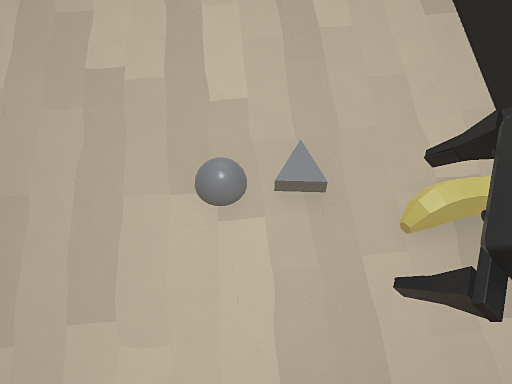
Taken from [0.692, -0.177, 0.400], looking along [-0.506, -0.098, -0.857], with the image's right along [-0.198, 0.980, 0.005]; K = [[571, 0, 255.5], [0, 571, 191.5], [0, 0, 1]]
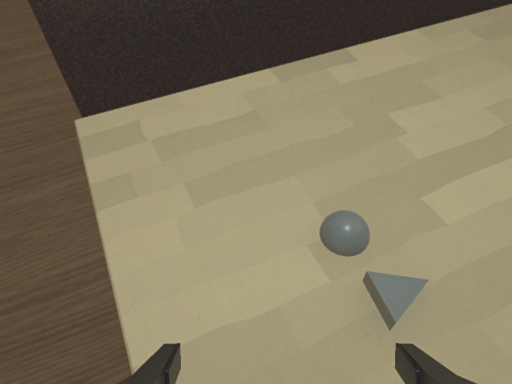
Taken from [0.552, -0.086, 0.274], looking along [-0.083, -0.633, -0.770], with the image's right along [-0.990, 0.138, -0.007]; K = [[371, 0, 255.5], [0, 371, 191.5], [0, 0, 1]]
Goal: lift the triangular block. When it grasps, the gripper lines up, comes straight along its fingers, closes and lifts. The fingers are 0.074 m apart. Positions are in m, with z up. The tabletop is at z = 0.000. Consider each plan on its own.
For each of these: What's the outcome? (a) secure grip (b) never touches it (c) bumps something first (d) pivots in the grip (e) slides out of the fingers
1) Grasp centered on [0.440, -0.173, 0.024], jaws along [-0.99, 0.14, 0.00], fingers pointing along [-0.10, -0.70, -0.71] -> b
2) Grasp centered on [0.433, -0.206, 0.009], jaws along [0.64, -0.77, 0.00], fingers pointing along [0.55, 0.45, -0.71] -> c
